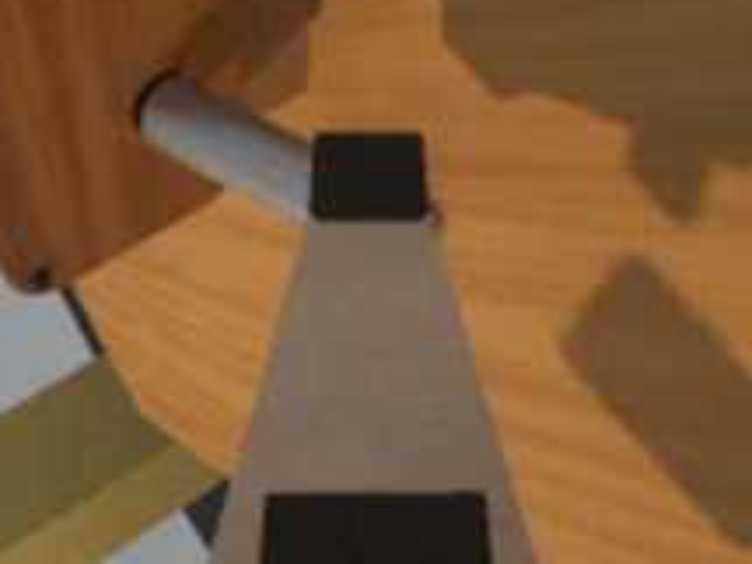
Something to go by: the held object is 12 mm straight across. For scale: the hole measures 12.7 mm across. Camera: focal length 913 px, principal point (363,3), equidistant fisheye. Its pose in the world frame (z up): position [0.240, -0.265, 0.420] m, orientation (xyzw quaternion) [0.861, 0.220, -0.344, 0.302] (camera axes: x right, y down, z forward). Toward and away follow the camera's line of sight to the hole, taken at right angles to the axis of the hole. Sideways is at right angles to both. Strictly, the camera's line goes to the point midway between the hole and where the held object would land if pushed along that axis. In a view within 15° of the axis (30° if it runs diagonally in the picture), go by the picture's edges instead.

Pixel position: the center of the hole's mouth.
(164,103)
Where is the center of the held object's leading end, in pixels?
(158,105)
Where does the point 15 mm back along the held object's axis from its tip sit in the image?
(235,146)
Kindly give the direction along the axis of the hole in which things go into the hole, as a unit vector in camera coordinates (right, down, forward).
[-0.69, -0.45, 0.57]
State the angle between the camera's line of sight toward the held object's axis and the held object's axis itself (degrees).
61
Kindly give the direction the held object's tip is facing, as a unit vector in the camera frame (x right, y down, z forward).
[-0.86, -0.37, 0.35]
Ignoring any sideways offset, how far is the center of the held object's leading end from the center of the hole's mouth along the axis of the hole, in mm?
1.4 mm
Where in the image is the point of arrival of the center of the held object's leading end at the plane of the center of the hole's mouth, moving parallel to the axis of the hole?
(153,101)
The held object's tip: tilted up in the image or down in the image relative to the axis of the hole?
down
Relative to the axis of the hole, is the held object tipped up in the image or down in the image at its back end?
up
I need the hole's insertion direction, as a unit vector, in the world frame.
[-0.99, -0.17, 0.00]
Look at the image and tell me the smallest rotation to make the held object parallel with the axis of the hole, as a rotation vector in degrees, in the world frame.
[3, -17, 3]
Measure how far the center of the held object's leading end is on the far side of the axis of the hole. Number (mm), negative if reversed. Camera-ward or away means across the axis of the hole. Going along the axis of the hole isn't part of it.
-2.2
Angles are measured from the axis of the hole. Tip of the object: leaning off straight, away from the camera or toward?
Toward
